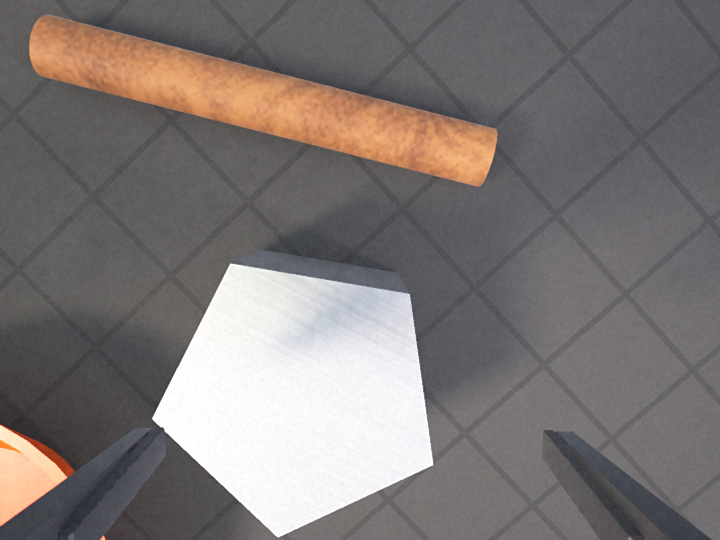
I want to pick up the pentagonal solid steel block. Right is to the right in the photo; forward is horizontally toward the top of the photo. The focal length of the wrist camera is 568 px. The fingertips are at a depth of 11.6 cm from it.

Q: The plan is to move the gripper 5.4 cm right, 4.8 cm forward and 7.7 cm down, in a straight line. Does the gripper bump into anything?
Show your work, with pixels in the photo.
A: Path of the gripper's tip: (353, 442) to (520, 205)
Height above the table: 7.2 cm to -0.5 cm
After 4.0 cm, a finger hits the pentagonal solid steel block at (282, 333).
Answer: Yes
